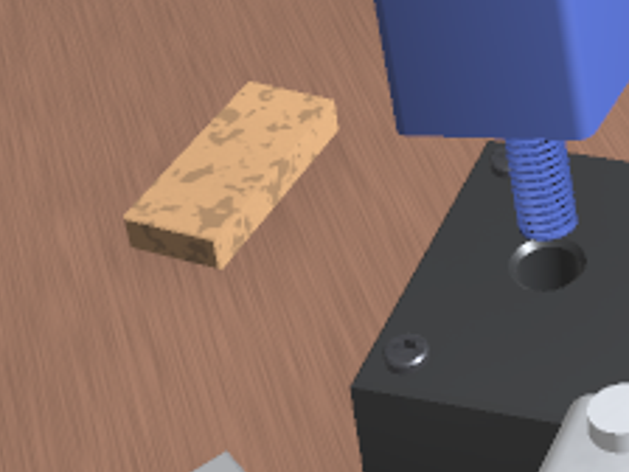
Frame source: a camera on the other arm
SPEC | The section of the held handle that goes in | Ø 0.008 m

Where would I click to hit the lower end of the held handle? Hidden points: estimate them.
(548, 226)
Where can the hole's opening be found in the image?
(547, 263)
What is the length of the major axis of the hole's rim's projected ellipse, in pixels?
64
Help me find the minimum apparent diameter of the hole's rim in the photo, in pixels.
44
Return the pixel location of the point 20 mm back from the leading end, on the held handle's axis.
(528, 94)
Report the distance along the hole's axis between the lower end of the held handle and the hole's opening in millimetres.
9.1 mm
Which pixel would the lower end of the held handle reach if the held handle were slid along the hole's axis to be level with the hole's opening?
(552, 276)
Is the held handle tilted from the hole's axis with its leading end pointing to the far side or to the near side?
near side
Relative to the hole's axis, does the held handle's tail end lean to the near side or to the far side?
far side
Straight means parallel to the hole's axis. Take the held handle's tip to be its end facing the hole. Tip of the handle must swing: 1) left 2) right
1
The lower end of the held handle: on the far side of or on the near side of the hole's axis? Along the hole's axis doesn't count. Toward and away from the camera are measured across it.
near side
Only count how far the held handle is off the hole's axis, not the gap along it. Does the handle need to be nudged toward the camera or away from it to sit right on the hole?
Away from it
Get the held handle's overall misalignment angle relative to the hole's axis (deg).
12.9
